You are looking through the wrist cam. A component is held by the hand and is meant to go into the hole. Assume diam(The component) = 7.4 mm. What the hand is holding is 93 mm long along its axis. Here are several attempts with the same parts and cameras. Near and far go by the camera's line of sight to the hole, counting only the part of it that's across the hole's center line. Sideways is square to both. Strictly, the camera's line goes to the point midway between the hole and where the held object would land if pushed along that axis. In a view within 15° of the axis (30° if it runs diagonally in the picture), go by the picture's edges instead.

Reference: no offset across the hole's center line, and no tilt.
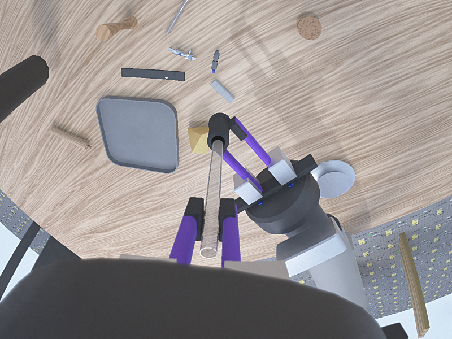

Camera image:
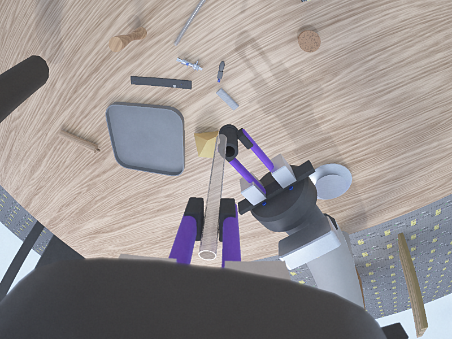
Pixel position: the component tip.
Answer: [221, 138]
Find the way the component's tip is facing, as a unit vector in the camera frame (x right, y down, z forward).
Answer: [0.05, -0.60, 0.80]

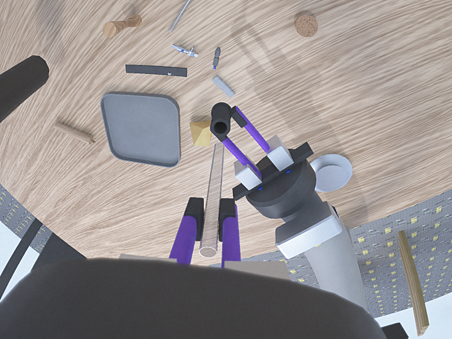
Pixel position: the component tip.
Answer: [219, 146]
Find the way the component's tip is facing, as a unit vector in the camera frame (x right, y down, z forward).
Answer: [0.03, -0.53, 0.85]

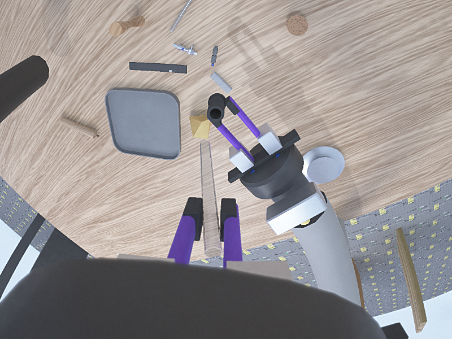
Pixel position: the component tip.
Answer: [205, 144]
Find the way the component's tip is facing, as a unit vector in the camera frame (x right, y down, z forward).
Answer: [-0.10, -0.55, 0.83]

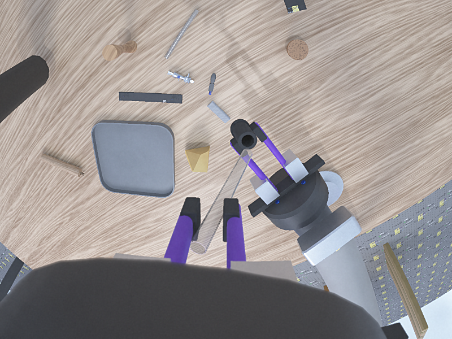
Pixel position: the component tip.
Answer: [247, 153]
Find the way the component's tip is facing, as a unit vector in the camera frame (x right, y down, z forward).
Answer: [0.28, -0.46, 0.84]

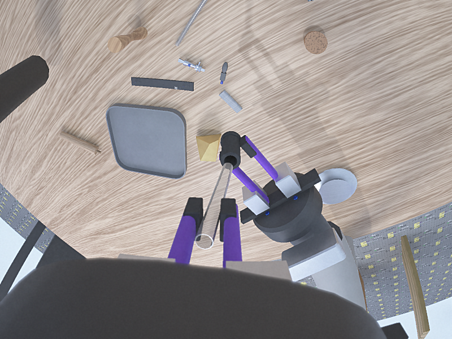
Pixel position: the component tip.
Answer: [227, 167]
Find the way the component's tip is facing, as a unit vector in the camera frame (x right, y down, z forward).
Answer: [0.11, -0.32, 0.94]

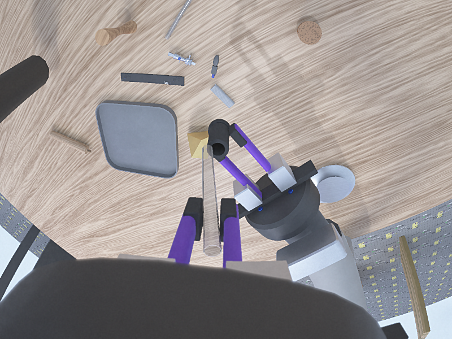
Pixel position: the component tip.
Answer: [207, 149]
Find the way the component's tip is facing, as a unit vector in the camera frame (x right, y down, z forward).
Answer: [-0.09, -0.50, 0.86]

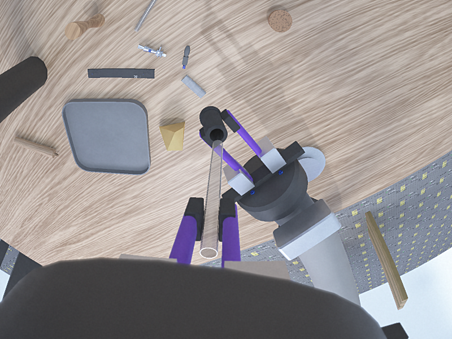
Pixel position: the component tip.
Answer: [217, 144]
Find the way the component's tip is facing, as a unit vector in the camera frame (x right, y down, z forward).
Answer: [0.01, -0.55, 0.84]
